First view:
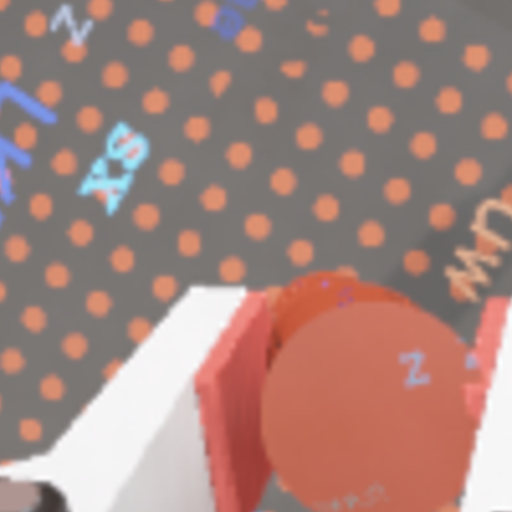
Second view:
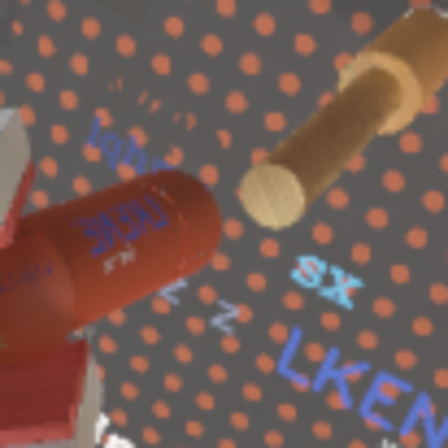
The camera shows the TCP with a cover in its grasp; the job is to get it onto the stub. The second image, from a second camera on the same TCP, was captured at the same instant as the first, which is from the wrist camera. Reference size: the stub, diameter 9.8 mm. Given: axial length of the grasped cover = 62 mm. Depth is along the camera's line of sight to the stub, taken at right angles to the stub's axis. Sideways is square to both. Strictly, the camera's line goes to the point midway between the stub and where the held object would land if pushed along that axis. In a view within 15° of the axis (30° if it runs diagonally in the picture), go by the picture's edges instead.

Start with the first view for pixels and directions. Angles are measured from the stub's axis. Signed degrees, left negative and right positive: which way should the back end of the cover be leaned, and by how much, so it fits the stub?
-11°

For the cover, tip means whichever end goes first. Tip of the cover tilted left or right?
Left

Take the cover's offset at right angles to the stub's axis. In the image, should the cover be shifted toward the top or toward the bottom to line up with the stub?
Toward the bottom

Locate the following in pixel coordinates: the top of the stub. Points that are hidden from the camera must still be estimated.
(334, 402)

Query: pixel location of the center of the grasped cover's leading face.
(327, 333)

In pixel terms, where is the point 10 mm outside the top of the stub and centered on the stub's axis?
(324, 414)

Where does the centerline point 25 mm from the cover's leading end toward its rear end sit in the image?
(341, 358)

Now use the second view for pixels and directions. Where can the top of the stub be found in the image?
(271, 196)

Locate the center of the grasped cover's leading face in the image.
(173, 221)

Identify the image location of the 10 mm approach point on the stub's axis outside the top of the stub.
(244, 221)

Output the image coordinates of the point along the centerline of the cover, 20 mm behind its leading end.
(100, 252)

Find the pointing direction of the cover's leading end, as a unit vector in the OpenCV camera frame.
[0.41, -0.02, 0.91]

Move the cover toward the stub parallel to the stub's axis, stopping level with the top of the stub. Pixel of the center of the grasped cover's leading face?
(207, 193)

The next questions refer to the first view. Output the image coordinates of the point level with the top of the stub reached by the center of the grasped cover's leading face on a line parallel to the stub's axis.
(337, 325)

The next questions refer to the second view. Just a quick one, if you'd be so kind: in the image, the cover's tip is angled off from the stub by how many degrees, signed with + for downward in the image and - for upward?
+8°

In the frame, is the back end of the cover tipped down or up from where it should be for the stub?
up

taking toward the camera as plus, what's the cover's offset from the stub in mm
-7.8 mm

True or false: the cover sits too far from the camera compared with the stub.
True
